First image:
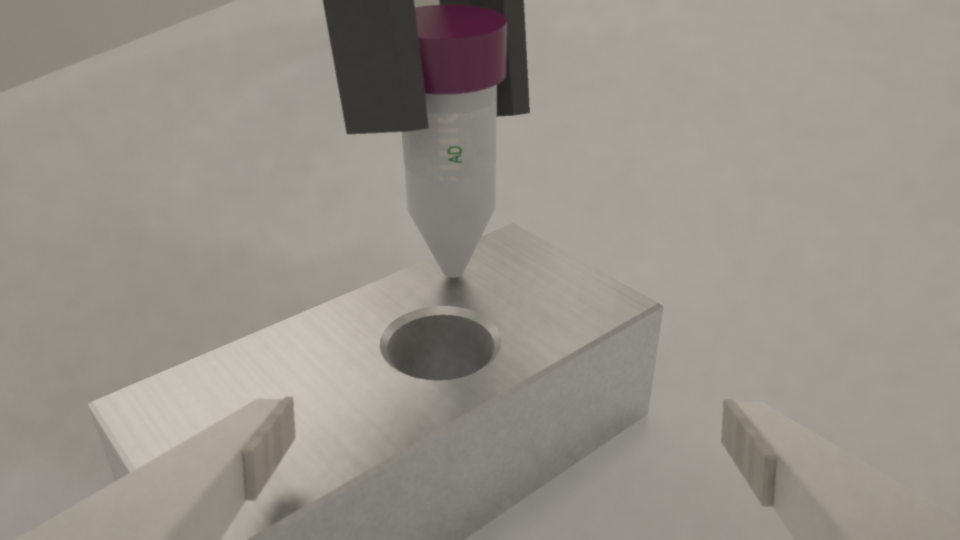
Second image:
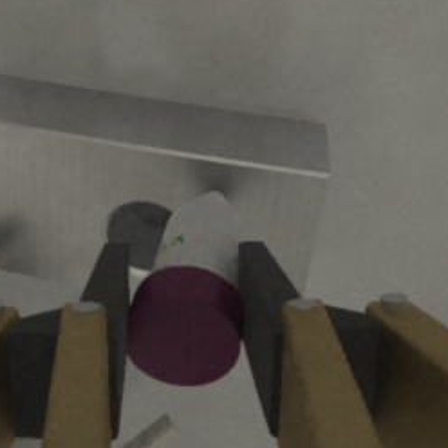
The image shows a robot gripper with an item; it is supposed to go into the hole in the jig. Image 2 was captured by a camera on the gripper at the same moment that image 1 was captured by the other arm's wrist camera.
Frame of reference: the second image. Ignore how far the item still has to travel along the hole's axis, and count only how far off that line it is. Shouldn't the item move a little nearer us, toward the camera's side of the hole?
No
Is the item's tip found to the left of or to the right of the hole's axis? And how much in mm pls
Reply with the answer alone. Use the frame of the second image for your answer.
right, 15.1 mm
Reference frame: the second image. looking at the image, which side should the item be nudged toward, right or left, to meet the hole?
left
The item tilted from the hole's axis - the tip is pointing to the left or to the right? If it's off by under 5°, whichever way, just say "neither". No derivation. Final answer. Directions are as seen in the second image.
neither
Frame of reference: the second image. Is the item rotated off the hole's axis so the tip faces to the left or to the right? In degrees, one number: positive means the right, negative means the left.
+0.5
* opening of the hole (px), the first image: (440, 340)
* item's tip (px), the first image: (453, 271)
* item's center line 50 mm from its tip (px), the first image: (447, 64)
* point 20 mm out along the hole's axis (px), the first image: (437, 260)
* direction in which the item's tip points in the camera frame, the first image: [0.01, 0.84, 0.55]
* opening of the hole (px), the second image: (145, 240)
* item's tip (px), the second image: (214, 199)
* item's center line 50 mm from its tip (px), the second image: (186, 316)
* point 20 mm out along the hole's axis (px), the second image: (130, 281)
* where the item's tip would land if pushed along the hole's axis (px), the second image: (215, 196)
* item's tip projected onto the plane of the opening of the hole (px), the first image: (453, 276)
